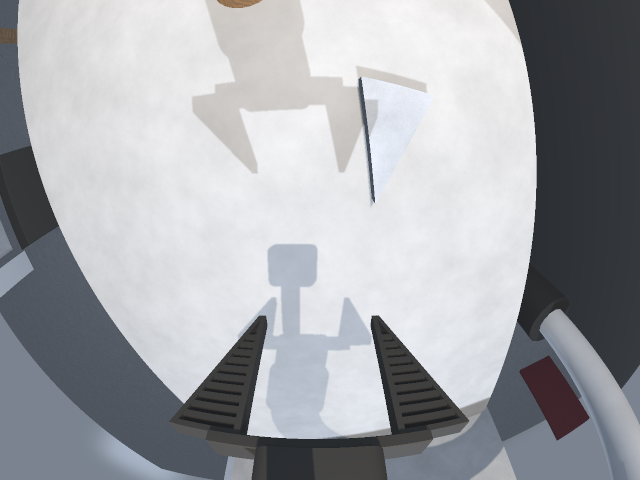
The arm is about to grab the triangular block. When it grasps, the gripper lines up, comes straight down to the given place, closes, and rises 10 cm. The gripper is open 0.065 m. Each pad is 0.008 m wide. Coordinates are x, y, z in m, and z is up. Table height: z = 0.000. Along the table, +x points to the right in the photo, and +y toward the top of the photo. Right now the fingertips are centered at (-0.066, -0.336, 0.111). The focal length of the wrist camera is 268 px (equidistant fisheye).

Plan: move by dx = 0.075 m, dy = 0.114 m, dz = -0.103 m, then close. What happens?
A finger hits the triangular block on the way in.

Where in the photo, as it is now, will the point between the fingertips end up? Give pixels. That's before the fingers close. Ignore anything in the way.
(406, 125)
